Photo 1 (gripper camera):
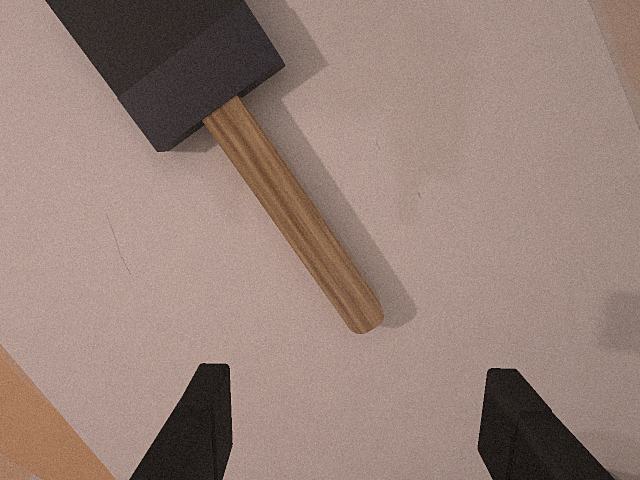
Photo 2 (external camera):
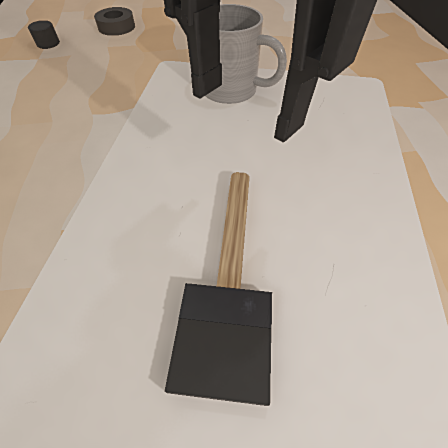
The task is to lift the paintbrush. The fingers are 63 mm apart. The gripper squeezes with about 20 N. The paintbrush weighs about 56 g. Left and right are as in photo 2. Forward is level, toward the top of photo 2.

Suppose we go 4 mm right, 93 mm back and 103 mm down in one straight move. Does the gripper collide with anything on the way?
Yes
